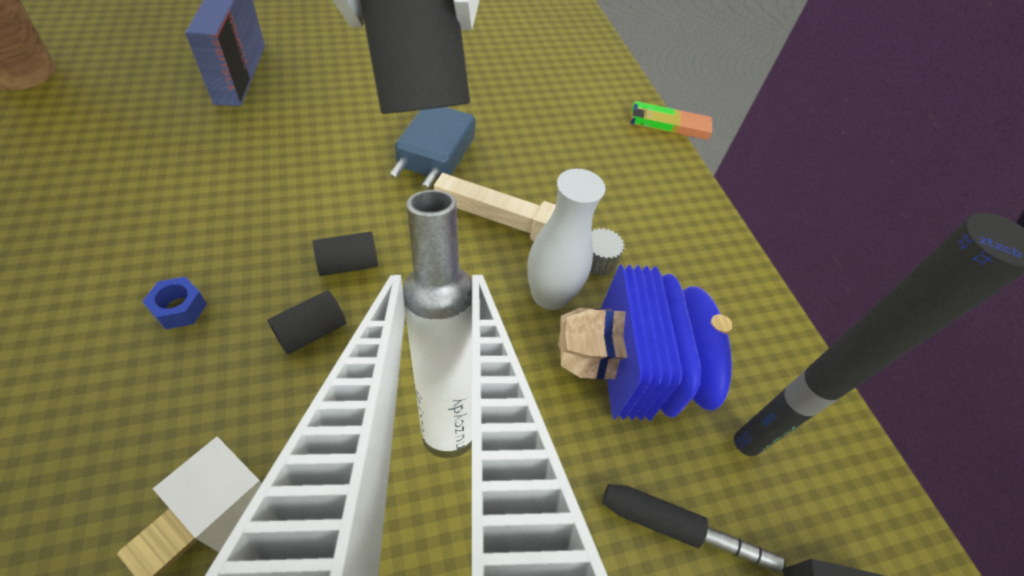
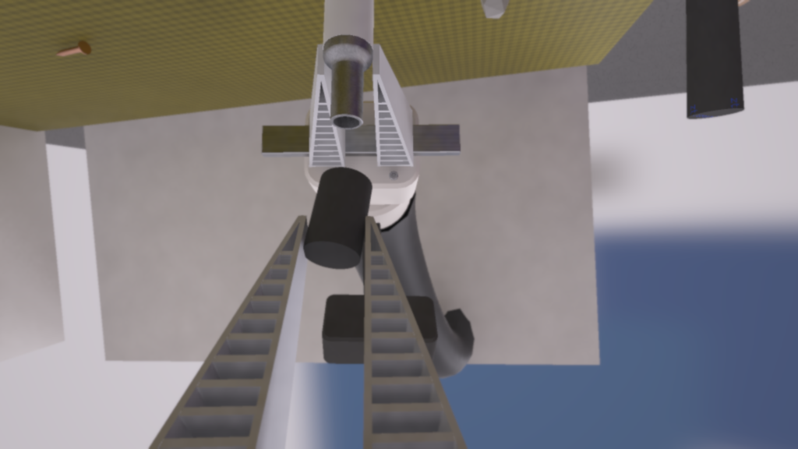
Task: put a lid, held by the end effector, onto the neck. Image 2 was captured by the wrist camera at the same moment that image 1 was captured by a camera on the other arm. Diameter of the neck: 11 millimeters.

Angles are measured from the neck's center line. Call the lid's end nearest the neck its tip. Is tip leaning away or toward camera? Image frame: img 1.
toward
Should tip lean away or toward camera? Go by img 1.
away
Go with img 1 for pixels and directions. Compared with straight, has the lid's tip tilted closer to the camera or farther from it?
Closer to the camera.
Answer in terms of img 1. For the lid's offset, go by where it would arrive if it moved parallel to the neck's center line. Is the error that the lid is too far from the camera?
No
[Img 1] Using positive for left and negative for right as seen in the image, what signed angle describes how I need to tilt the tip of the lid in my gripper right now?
5°
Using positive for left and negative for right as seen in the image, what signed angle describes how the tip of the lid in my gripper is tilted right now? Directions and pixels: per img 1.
-5°
